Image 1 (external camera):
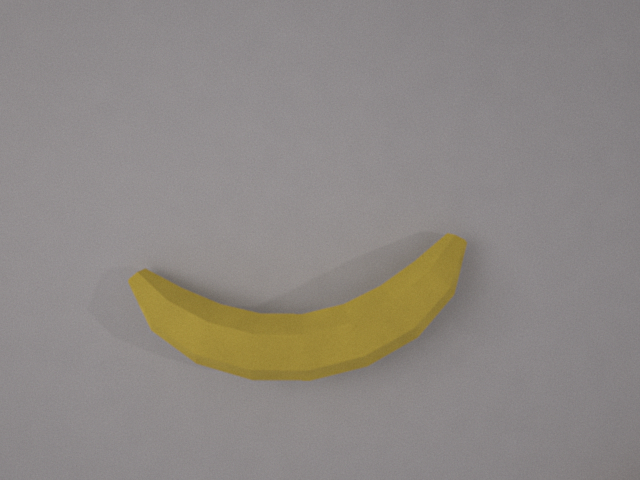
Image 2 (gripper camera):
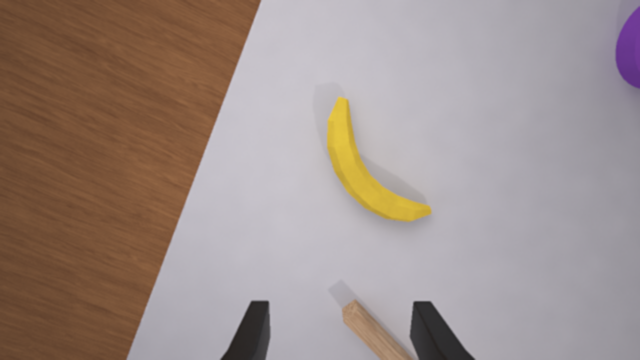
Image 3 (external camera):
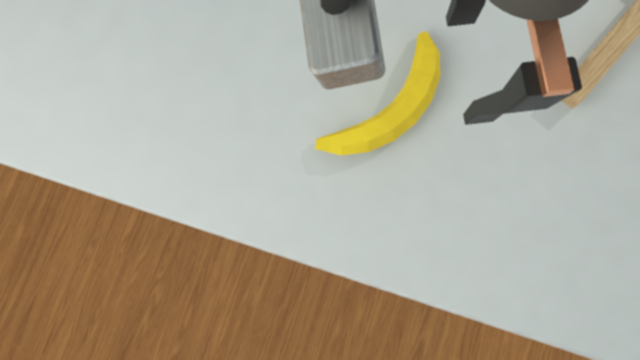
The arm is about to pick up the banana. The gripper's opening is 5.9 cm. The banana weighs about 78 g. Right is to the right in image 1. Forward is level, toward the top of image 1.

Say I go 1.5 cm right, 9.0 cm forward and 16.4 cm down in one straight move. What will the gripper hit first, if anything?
Nothing
